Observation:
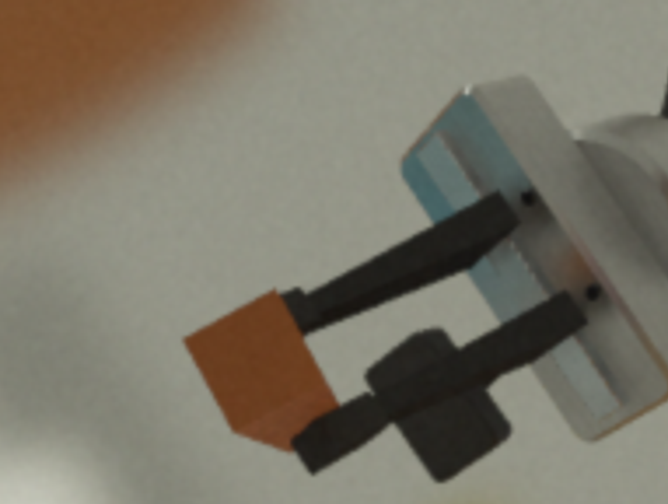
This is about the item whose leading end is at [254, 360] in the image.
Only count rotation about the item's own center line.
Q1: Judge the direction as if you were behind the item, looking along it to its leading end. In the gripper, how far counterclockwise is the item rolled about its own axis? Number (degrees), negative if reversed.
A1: 5
